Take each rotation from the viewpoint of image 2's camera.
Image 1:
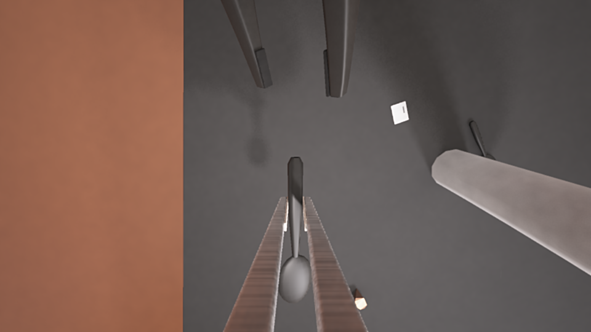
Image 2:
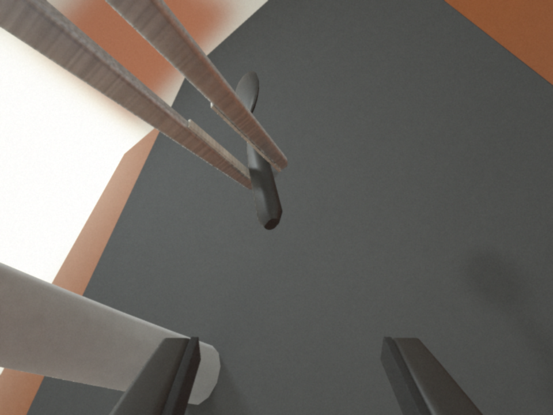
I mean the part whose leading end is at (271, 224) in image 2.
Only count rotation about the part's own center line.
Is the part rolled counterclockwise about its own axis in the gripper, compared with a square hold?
yes
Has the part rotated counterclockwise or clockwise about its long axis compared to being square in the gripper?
counterclockwise
